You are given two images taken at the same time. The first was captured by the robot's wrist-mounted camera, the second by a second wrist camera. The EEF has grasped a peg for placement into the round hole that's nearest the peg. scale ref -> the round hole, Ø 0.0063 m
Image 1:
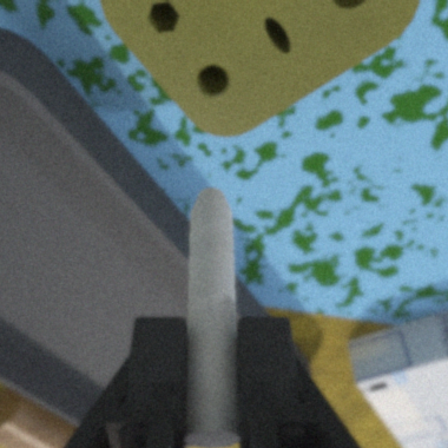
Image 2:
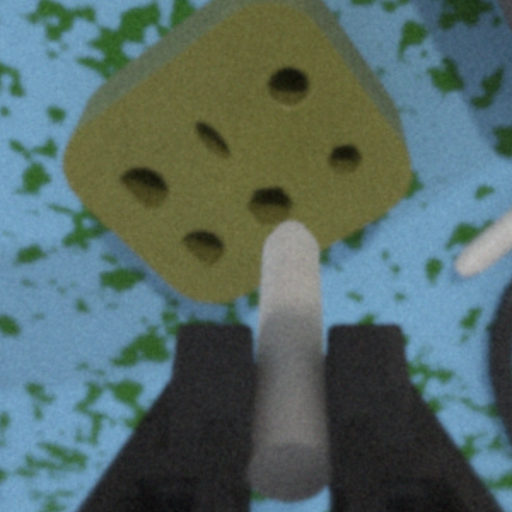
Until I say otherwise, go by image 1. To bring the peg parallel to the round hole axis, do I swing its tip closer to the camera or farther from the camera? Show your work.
Tip at (211, 196)
30 mm back along its center line: (212, 382)
If it were straight, that would be at (212, 367)
The difference has a component of 16.8 px farther from the camera
At about 4.65 px/mm, that's 16.8 / 4.65 = 3.6 mm
Its rear end leans asin(3.6 / 30) = 7° that way, so its tip points closer to the camera
So: Farther

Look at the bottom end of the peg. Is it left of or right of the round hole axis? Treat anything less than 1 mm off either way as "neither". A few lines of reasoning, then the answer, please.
Tip at (211, 196), round hole at (212, 81)
Gap along the axis ≈ 37.3 mm
Pushed straight in, it lands at (210, 75)
Its miss has a component of 2.2 px left
Scale that way ≈ 5.07 px/mm
Offset = 2.2 / 5.07 = 0.4 mm
So: neither

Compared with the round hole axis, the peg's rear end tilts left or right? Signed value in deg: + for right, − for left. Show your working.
Tip at (211, 196)
30 mm back along its center line: (212, 382)
If it were straight, that would be at (212, 367)
The difference has a component of 0.3 px left
At about 8.67 px/mm, that's 0.3 / 8.67 = 0.0 mm
Its rear end leans asin(0.0 / 30) = 0° that way
So: 0

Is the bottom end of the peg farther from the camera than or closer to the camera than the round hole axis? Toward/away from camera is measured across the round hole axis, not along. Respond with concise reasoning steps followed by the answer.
Image 1: tip at (211, 196), round hole at (212, 81)
Image 2: tip at (291, 236), round hole at (289, 88)
Let g be the gap along the axis, d the offset away from image 1's camera, and s the offset to the right in image 1
s ≈ -0.4 mm
In image 1 it looks 16.2 mm out along the axis: 0.46 g + 0.89 d = 16.2
In image 2 it looks 16.4 mm out along the axis: 0.41 g - 0.91 d + 0.02 s = 16.4
Solving: g = 37.5 mm, d = -1.2 mm
So: Closer

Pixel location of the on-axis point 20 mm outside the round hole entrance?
(213, 138)

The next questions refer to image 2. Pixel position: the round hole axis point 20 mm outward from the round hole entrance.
(288, 152)

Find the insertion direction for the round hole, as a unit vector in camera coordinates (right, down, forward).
[0.00, -0.61, 0.79]

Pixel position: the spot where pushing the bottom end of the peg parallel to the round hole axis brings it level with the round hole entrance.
(292, 95)

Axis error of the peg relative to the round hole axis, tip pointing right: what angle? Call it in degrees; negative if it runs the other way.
0
